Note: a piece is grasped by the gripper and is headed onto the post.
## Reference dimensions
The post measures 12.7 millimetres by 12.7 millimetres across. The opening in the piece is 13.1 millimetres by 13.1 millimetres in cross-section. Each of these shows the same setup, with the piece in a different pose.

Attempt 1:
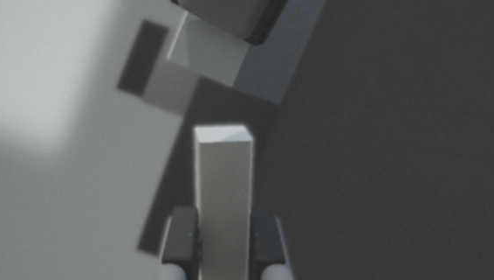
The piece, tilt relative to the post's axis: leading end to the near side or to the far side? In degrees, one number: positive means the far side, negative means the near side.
-8

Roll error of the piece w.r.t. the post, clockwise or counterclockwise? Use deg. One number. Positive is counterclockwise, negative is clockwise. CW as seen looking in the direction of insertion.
0

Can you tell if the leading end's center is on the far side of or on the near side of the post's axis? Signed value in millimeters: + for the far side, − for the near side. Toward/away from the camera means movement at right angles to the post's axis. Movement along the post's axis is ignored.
-4.0

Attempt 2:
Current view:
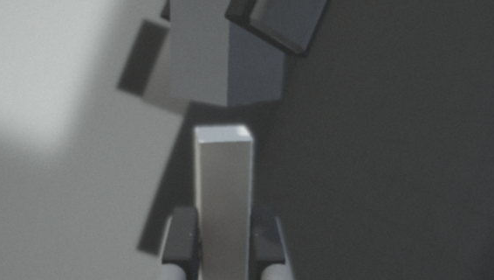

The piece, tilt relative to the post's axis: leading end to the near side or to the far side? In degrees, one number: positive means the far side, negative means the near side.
5

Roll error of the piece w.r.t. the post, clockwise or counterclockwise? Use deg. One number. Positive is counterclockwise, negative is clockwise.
-8

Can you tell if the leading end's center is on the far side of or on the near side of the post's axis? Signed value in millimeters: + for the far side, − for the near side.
5.5

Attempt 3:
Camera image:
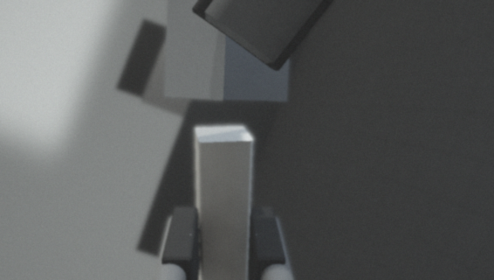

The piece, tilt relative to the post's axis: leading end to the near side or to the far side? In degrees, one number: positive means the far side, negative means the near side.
-10

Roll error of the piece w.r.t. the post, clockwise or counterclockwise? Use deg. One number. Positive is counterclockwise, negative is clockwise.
-12

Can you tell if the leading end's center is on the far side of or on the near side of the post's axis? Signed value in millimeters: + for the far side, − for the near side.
-5.3

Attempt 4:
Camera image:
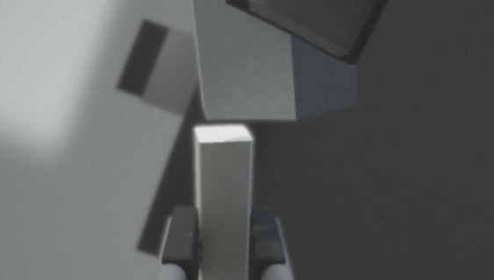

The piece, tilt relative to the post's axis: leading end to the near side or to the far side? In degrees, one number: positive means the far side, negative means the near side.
-3

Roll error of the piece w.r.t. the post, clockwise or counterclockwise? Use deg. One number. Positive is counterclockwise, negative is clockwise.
-3

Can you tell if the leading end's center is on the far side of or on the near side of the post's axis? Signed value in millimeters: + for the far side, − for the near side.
-23.3

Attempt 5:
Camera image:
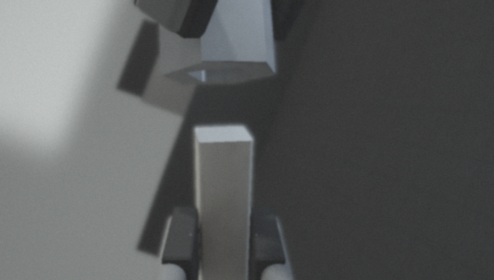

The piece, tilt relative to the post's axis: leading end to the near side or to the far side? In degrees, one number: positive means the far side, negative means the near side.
-21

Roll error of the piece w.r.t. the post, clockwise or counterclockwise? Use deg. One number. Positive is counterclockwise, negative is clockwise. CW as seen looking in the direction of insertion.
-23

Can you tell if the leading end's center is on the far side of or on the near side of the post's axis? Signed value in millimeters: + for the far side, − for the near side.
5.9

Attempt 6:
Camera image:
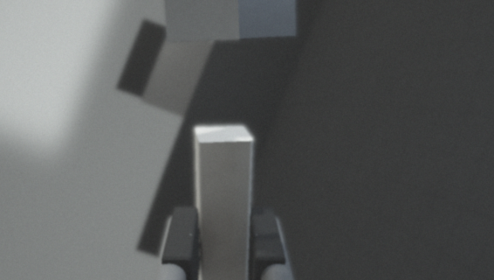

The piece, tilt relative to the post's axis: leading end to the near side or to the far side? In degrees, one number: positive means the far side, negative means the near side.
-1

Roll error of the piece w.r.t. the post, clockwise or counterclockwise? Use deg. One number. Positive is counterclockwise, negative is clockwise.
0

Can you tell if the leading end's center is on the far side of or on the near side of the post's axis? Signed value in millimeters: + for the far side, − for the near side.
-7.2

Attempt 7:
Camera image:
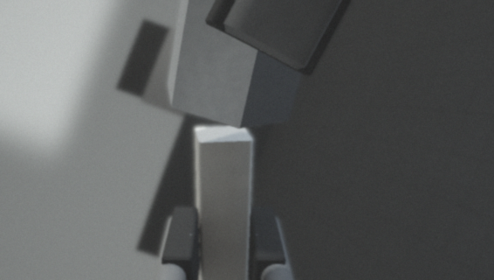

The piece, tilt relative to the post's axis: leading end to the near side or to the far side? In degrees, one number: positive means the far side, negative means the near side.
7

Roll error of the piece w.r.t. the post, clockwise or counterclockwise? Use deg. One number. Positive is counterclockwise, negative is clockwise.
3

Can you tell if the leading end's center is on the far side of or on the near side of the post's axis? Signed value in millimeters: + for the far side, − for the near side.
-5.6

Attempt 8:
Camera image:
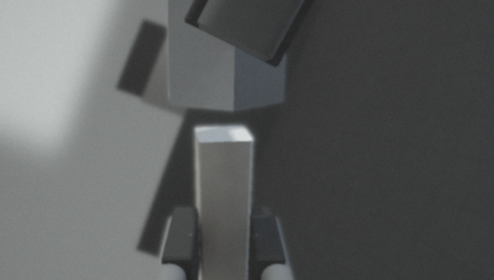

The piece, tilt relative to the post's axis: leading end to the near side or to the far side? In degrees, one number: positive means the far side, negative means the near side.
0

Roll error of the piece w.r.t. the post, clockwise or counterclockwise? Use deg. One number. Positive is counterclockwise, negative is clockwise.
0

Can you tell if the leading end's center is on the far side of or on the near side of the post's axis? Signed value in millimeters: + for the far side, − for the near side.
0.0
